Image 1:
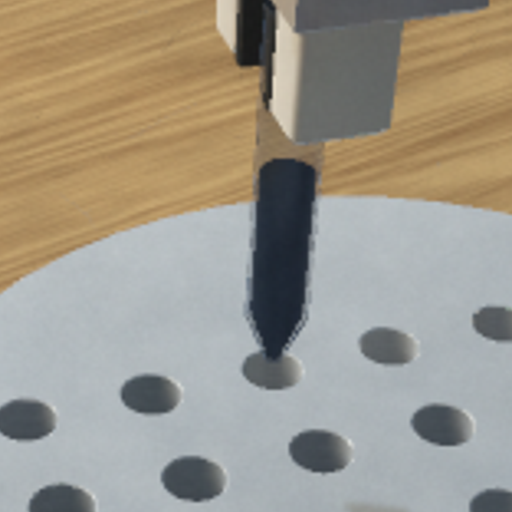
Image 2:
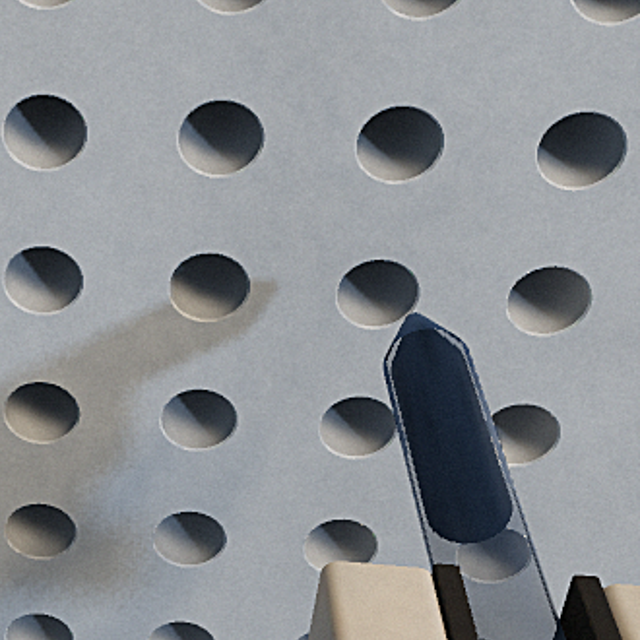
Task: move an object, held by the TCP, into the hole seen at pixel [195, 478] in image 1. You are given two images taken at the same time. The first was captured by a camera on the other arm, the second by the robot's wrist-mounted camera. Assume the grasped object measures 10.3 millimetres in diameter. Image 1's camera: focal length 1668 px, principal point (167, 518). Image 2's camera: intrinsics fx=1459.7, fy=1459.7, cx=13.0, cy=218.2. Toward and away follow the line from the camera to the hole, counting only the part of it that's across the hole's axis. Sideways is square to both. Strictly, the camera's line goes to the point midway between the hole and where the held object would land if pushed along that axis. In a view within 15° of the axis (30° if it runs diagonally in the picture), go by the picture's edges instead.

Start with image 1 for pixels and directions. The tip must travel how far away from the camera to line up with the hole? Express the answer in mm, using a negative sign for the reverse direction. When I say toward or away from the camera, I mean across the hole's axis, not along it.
-5.2

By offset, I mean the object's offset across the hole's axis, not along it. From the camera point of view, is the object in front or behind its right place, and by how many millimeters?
Behind, 5.2 mm

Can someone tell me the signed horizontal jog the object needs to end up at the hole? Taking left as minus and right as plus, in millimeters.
-12.0 mm
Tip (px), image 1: (272, 359)
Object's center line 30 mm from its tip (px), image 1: (285, 205)
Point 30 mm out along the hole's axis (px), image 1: (200, 340)
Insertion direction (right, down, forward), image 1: [-0.02, 0.72, 0.69]
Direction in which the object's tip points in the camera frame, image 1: [-0.02, 0.72, 0.69]
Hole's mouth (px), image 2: (399, 145)
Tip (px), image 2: (414, 321)
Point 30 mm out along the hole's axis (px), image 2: (437, 262)
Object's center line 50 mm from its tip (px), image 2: (498, 612)
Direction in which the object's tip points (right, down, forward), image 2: [0.08, -0.50, 0.86]
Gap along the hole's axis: 22.9 mm
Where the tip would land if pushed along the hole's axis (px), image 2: (388, 229)
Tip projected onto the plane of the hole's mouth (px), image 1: (264, 462)
